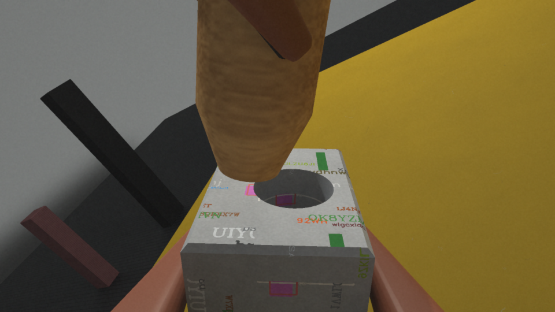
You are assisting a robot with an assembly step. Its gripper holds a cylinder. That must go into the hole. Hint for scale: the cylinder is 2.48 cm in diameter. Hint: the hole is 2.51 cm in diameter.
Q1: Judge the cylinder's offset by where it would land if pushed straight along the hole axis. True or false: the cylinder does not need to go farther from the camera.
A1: False
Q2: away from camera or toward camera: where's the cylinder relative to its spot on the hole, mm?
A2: toward camera, 24 mm
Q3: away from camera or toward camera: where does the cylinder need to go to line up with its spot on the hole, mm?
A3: away from camera, 24 mm
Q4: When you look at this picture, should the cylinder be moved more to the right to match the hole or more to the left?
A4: right
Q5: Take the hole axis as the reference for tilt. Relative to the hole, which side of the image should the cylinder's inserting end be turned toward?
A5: Right
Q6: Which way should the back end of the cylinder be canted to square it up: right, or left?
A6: It should be canted left.
